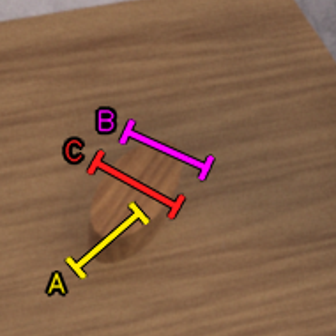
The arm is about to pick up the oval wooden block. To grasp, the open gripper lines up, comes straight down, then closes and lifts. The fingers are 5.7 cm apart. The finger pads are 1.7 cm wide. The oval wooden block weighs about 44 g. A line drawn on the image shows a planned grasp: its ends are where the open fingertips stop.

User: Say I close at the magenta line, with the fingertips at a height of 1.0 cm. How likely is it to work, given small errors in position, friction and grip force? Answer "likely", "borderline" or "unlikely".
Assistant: unlikely
